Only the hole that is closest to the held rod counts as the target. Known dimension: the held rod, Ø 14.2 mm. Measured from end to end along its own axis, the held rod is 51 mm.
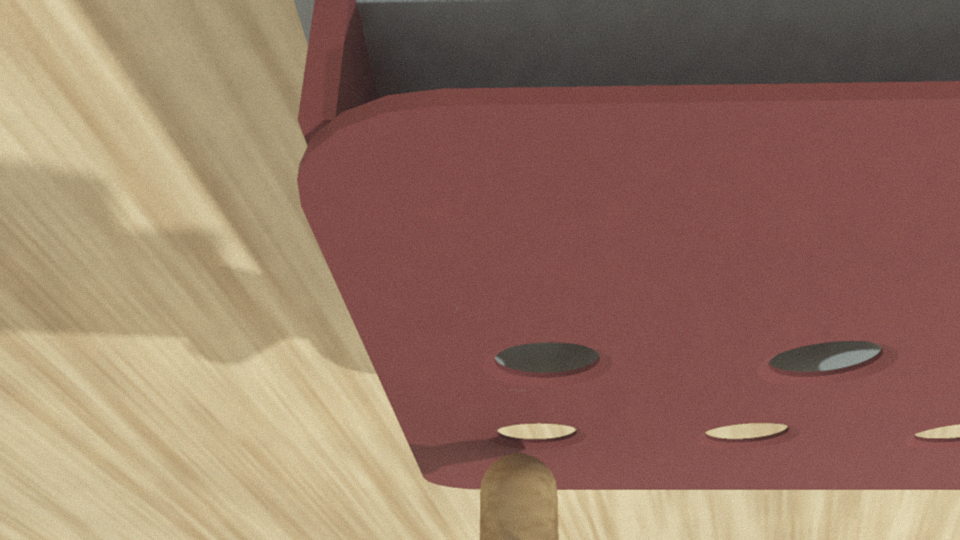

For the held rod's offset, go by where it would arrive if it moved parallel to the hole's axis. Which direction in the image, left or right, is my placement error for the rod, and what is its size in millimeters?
Left, 3.5 mm
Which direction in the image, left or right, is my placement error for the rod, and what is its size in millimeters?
Left, 3.5 mm
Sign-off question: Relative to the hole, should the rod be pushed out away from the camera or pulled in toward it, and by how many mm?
In toward the camera, 4.3 mm
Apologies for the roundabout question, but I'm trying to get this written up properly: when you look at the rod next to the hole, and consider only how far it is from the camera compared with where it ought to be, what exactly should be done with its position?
Move it closer to the camera
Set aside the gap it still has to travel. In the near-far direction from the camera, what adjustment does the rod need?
Move it nearer the camera.
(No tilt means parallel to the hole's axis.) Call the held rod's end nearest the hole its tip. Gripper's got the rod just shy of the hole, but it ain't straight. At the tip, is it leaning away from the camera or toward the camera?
Toward
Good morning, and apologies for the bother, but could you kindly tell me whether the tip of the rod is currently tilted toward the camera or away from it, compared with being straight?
Toward
